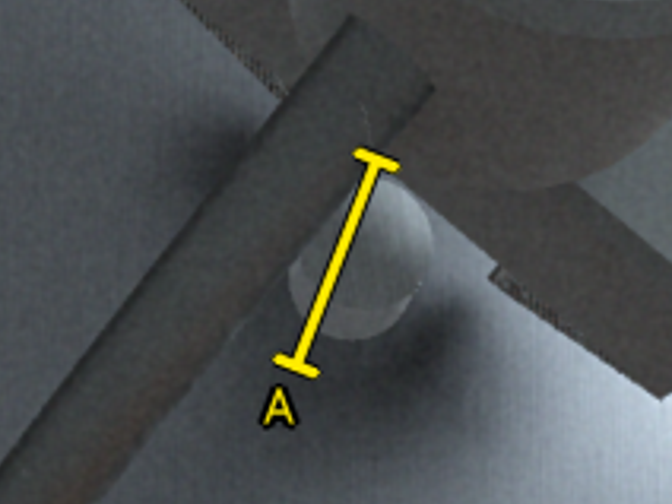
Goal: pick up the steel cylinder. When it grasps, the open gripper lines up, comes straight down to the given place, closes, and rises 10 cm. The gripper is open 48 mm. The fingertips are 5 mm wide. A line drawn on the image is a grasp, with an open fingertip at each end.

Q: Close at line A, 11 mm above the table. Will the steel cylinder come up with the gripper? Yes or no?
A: Yes
